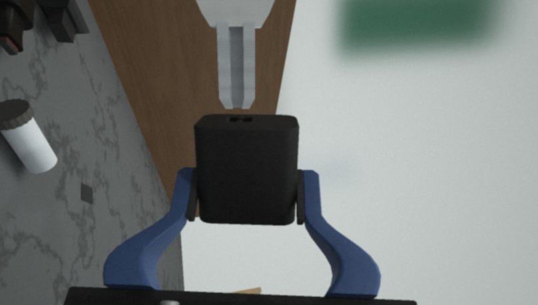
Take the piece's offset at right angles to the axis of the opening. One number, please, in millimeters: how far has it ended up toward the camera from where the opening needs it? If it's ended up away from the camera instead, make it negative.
+41.4 mm
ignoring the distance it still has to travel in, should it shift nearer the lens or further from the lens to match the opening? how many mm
further from the lens, 41.4 mm
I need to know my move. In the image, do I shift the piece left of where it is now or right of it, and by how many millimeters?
Right of it, 0.6 mm
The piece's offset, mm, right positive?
-0.6 mm
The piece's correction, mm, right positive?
0.6 mm
